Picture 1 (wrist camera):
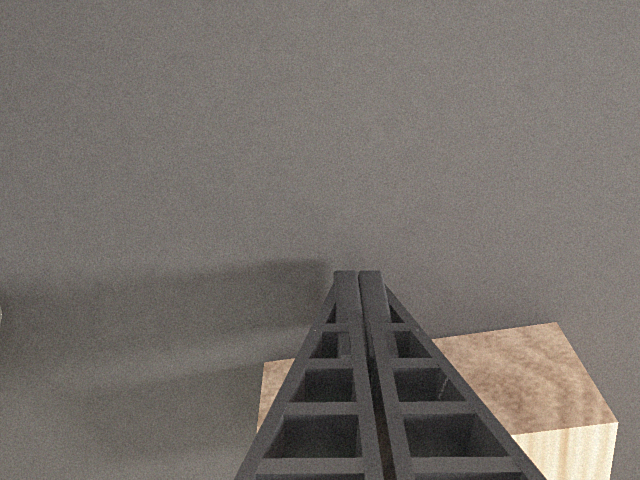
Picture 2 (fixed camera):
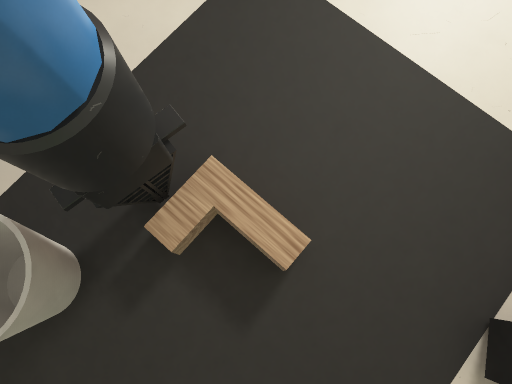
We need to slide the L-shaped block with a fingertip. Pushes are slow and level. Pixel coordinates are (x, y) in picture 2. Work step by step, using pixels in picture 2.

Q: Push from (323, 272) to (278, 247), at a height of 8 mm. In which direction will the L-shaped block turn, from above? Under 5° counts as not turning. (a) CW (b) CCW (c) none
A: Center of mass: (227, 215)
Looking along the push, its line passes 1 mm left of the center of mass.
That leaves almost no lever to turn it.
Answer: c
